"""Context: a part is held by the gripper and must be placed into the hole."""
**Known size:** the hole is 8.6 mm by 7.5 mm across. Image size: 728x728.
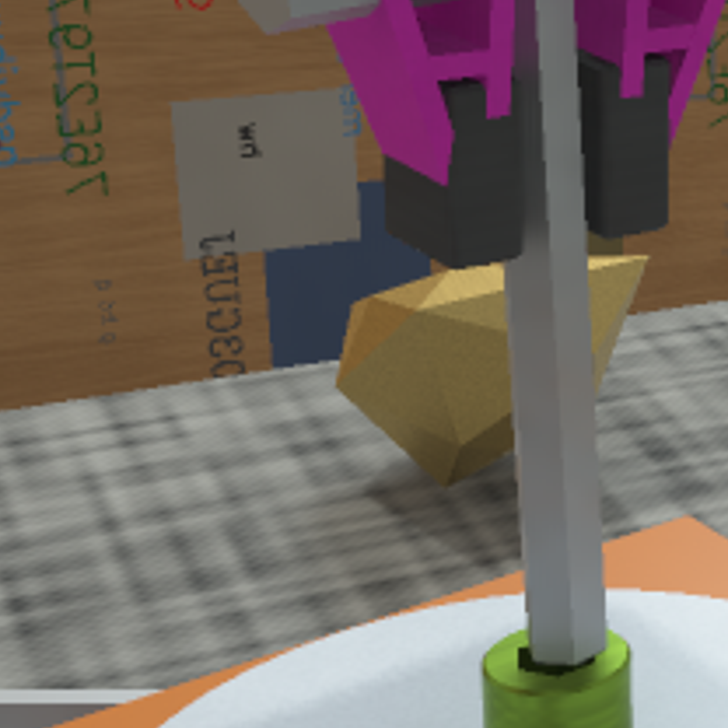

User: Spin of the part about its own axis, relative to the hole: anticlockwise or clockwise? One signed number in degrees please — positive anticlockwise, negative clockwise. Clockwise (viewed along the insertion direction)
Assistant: 7.7
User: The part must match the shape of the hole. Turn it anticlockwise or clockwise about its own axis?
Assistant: clockwise
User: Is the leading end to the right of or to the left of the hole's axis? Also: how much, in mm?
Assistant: 1.1 mm right
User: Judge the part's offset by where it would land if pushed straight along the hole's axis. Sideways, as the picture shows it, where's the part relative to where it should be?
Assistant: Too far right
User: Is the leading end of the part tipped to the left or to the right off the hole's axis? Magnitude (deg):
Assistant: 1.4 degrees right
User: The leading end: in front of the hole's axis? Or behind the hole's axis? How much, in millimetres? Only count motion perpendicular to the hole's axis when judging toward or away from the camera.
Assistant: 0.6 mm behind
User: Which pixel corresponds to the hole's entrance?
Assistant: [556, 655]
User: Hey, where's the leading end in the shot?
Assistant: [568, 649]
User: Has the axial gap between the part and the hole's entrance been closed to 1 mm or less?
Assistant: yes
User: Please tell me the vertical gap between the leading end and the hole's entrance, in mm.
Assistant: 0.2
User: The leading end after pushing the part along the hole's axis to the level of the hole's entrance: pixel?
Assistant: [568, 651]
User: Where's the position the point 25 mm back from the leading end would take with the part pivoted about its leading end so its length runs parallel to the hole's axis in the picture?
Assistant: [561, 429]
